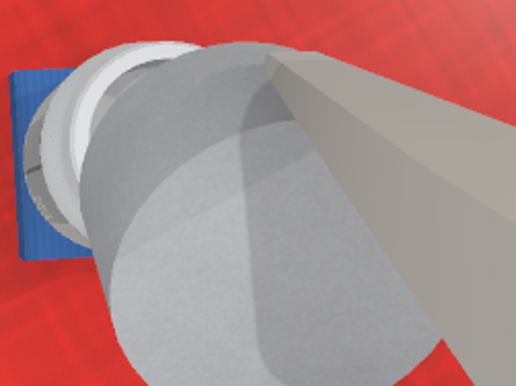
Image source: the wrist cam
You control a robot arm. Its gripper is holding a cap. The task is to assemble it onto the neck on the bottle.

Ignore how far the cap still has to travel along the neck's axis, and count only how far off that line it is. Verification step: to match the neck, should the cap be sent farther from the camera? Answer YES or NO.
YES

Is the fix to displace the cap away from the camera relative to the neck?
Yes

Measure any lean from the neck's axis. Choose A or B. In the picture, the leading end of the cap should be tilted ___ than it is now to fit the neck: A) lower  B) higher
A

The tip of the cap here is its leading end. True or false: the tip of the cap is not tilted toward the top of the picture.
False

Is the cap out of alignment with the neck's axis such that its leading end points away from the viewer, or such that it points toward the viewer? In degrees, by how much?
8 degrees away

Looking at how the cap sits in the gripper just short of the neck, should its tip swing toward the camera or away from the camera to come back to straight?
Its tip should swing 8° toward the camera.
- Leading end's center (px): [227, 181]
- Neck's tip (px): [172, 141]
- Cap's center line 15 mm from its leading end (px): [255, 227]
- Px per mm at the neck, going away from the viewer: 4.5
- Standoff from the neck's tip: 42.1 mm
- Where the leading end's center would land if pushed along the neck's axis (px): [162, 189]
